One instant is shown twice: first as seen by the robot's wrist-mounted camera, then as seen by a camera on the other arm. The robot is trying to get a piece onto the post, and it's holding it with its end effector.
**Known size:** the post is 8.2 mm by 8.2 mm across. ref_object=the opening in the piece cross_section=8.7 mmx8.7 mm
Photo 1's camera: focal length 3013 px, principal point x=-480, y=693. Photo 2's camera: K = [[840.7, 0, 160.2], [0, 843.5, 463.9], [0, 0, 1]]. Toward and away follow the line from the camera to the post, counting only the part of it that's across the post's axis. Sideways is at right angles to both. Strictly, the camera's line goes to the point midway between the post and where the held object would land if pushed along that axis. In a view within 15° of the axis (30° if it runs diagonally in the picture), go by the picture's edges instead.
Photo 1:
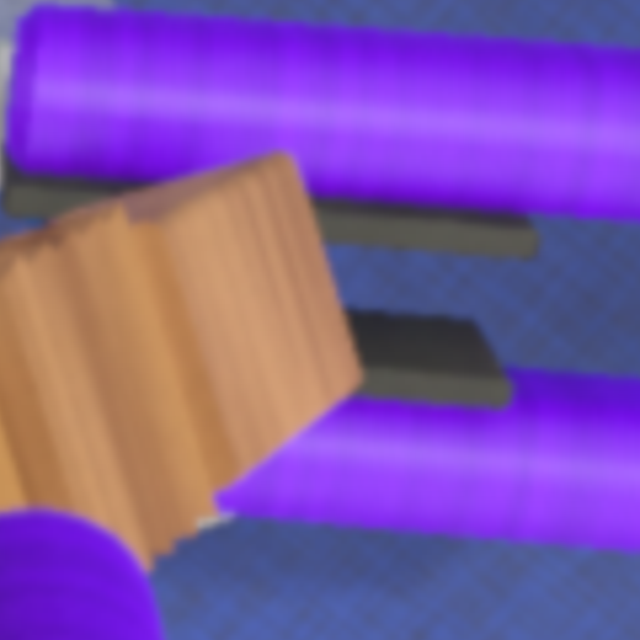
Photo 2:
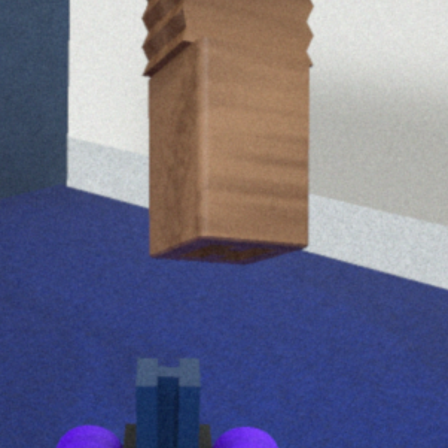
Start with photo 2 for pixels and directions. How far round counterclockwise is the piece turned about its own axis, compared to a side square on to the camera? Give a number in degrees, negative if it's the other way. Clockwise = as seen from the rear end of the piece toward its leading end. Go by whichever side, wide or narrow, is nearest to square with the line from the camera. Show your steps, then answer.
Across its leading end, its midline runs from x=172, y=248 to x=277, y=257
Square to the camera, that would run from x=166, y=254 to x=287, y=251
So it's rolled about 30° counterclockwise
Answer: 30
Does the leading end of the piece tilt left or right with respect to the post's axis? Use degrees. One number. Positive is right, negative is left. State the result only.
2
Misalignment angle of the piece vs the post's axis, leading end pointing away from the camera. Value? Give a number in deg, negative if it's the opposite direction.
-28
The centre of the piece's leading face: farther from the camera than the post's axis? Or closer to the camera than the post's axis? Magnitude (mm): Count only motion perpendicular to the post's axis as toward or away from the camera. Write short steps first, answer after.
Photo 2: leading end at x=226, y=253, post at x=168, y=371
Photo 1: leading end at x=211, y=299, post at x=165, y=339
Let g be the gap along the axis, d the offset away from photo 2's camera, and s the offset to the right in photo 2
s ≈ 6.8 mm
In photo 2 it looks 14.2 mm out along the axis: 0.9 g + 0.44 d - 0.02 s = 14.2
In photo 1 it looks 3.4 mm across the axis (right is positive): -0.83 d + 0.55 s = 3.4
Solving: g = 15.7 mm, d = 0.4 mm
Answer: 0.4 mm farther
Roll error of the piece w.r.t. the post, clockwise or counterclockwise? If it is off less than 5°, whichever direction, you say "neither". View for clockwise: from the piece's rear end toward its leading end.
counterclockwise
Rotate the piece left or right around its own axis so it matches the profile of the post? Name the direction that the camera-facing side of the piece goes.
left
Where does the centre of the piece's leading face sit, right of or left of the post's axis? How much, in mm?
6.8 mm right
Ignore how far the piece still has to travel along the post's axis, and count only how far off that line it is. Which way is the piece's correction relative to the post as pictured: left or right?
Left
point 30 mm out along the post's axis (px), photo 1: x=237, y=489
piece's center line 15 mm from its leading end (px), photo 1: x=117, y=359
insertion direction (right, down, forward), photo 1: [0.07, -0.38, 0.92]
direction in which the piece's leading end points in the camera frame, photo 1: [0.52, -0.32, 0.79]
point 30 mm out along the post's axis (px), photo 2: x=171, y=126
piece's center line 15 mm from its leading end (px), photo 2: x=226, y=124
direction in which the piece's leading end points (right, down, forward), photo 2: [0.01, 1.00, 0.08]
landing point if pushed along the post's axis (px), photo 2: x=220, y=371
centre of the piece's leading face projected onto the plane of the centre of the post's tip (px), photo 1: x=175, y=234
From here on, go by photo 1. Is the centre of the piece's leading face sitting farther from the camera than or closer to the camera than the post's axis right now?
closer
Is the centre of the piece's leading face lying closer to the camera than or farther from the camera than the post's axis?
closer
